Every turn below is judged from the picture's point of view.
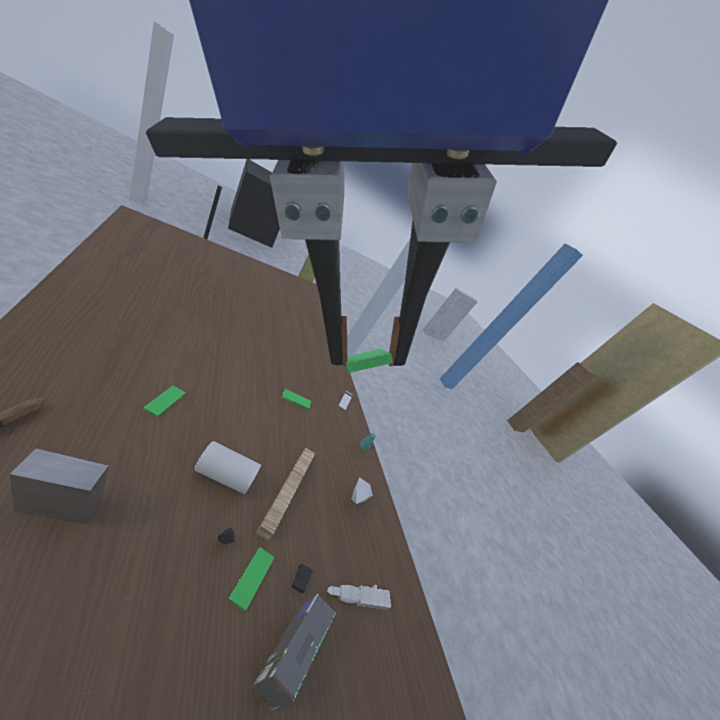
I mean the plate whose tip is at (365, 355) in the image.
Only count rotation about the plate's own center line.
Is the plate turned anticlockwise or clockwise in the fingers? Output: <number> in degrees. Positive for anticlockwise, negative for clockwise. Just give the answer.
14
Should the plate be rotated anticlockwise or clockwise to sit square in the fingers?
Clockwise
